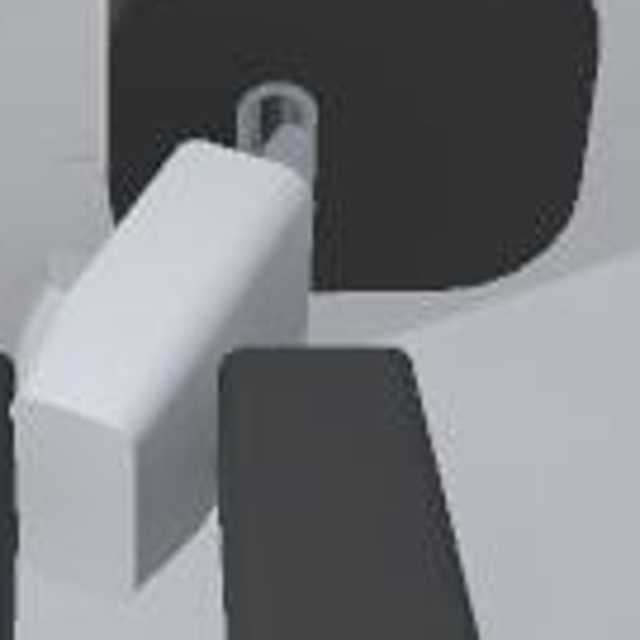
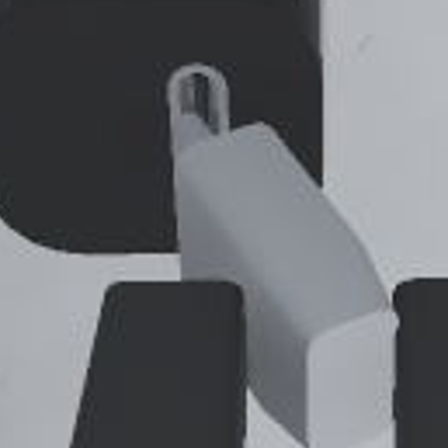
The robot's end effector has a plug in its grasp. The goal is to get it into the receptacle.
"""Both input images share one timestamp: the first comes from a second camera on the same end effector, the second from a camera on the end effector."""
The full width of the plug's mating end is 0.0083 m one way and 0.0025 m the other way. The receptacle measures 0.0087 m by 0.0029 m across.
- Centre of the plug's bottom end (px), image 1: [294, 181]
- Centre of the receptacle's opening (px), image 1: [275, 154]
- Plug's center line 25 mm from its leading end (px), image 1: [94, 470]
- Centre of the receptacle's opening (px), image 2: [199, 118]
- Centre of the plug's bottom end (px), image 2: [186, 153]
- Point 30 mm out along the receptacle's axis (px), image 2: [177, 397]
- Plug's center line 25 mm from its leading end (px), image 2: [336, 362]
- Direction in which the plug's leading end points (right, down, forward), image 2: [-0.44, -0.55, 0.71]
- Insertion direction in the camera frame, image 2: [0.01, -0.60, 0.80]
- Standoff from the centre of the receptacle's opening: 0.0034 m
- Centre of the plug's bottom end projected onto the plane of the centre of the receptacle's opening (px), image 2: [189, 126]
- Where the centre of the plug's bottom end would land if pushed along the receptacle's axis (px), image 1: [290, 143]
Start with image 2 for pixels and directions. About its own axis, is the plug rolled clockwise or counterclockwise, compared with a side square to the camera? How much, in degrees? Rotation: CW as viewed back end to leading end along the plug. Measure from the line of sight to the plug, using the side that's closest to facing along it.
Clockwise, 24.3°
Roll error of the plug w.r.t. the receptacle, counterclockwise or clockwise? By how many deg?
Clockwise, 0.1°
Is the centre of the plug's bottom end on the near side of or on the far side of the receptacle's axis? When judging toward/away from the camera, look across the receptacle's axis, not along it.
Far side
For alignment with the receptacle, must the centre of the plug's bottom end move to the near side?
Yes
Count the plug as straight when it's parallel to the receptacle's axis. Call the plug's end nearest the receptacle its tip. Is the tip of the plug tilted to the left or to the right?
The tip is tilted to the left.
